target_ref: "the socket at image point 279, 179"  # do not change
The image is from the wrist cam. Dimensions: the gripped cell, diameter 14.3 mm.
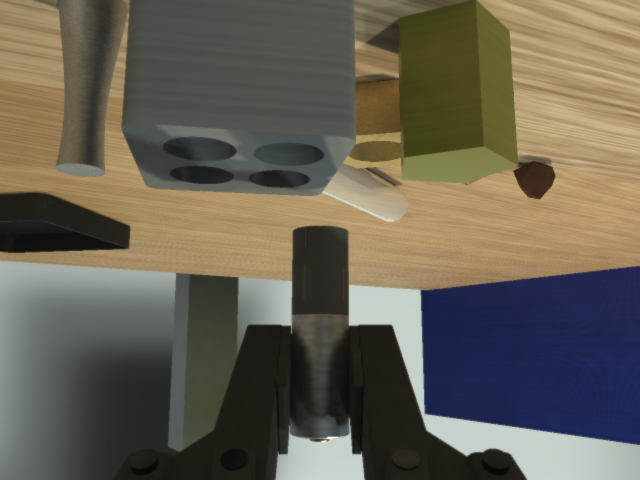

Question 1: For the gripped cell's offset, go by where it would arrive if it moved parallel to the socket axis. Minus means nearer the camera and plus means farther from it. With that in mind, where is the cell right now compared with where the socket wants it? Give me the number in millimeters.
+5.0 mm
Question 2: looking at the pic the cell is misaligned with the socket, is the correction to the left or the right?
to the left
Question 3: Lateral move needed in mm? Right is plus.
-10.5 mm
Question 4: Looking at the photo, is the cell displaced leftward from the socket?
No
